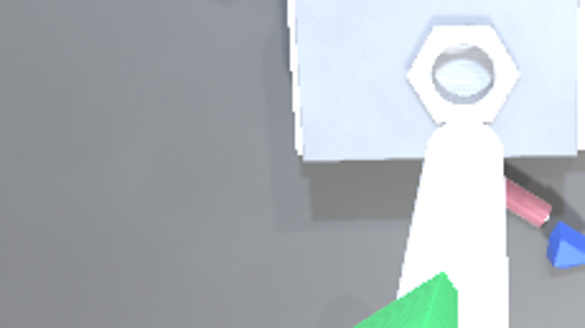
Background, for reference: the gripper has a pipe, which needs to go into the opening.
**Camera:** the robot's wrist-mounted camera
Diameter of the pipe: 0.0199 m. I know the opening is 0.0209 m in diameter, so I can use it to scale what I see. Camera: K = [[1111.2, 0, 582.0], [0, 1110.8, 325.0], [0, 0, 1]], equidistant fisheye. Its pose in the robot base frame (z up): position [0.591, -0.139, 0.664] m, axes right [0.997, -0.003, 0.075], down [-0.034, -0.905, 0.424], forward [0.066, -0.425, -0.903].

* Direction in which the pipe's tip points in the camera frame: [-0.08, -0.42, 0.90]
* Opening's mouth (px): (463, 75)

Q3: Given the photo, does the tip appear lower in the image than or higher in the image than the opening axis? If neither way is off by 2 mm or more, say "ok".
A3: Lower

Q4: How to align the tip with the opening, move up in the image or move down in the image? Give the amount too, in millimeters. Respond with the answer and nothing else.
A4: 3 mm up
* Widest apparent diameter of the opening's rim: 64 px
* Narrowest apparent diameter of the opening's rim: 61 px
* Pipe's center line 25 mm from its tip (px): (462, 187)
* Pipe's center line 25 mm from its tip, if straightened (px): (462, 187)

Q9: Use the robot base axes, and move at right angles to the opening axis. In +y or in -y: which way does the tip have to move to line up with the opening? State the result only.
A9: +y

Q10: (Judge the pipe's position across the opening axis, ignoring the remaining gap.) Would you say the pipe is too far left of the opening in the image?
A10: No

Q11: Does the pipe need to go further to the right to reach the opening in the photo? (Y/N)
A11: N
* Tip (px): (464, 156)

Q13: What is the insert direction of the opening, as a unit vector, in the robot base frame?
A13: [0.00, 0.00, -1.00]

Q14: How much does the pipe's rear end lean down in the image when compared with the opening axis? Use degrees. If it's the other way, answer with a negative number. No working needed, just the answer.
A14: 0

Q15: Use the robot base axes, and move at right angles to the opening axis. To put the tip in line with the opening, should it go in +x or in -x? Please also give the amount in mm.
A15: 3 mm -x
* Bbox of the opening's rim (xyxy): [431, 44, 494, 105]
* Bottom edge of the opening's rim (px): (464, 105)
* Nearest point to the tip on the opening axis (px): (454, 145)
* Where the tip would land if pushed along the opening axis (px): (471, 84)
